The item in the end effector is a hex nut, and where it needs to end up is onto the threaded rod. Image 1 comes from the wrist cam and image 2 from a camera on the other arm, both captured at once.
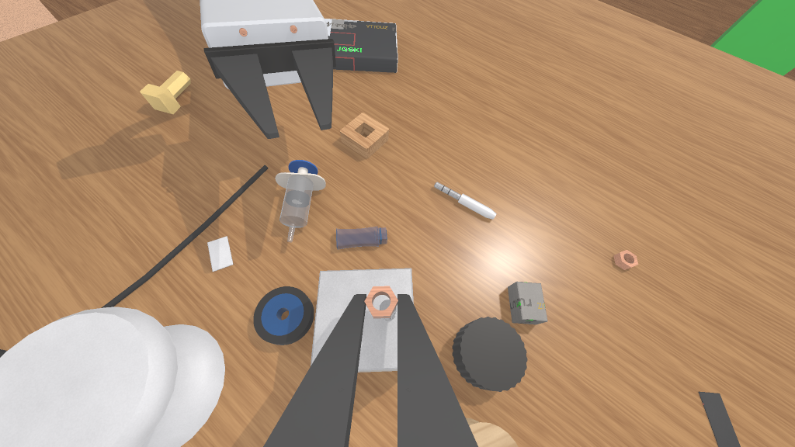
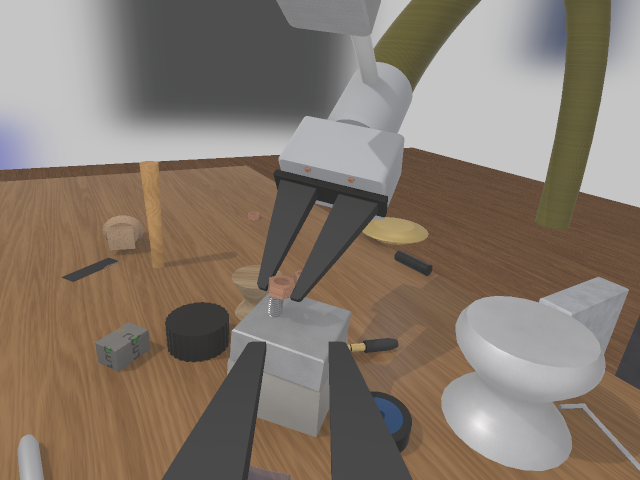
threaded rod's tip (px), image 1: [387, 307]
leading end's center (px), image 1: [381, 303]
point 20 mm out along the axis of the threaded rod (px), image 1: [386, 300]
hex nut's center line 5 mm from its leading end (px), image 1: [381, 302]
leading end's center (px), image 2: [280, 292]
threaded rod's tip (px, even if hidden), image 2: [277, 293]
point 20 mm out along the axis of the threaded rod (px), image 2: [279, 267]
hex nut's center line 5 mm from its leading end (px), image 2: [281, 286]
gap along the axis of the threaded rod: 2.8 mm
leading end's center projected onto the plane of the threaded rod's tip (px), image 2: [280, 296]
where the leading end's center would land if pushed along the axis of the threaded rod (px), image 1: [382, 304]
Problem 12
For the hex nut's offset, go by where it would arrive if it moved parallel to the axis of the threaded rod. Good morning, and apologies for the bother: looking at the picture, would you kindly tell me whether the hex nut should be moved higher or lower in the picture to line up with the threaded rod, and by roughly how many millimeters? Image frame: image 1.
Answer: Lower, by 1.8 mm
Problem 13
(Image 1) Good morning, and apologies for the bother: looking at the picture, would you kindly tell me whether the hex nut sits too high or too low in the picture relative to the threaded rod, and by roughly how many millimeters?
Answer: Too high, by 1.8 mm
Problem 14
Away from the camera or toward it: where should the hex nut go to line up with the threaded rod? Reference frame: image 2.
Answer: Away from it
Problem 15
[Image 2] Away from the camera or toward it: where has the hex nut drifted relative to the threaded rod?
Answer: Toward it
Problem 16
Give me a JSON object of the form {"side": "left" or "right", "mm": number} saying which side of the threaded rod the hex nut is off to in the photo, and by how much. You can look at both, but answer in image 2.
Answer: {"side": "right", "mm": 2.3}
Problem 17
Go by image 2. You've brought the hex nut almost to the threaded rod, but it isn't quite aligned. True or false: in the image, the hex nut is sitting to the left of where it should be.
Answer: False
